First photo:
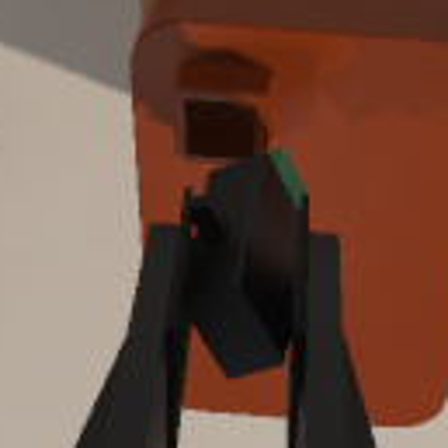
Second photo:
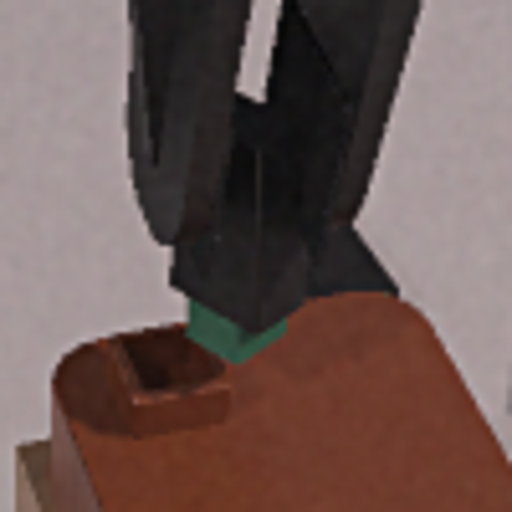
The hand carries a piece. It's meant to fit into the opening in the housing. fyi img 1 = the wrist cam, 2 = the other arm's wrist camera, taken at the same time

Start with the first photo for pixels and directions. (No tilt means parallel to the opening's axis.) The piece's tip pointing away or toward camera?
away
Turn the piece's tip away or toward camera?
toward
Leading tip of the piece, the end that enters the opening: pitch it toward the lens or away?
Toward the lens
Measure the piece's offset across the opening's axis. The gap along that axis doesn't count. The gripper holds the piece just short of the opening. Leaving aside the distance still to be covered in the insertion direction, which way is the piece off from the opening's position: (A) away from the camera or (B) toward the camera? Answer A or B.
A
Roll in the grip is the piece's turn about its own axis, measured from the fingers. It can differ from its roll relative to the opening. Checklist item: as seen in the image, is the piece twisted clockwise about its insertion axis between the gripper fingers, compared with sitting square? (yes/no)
No
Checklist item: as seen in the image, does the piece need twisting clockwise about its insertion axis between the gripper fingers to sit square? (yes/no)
Yes
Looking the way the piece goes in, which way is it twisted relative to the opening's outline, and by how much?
Counterclockwise, 27°
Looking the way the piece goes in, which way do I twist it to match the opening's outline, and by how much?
Clockwise, 27°
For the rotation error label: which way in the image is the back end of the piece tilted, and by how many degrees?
Left, 3°
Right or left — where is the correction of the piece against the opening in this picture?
Left
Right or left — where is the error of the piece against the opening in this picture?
Right
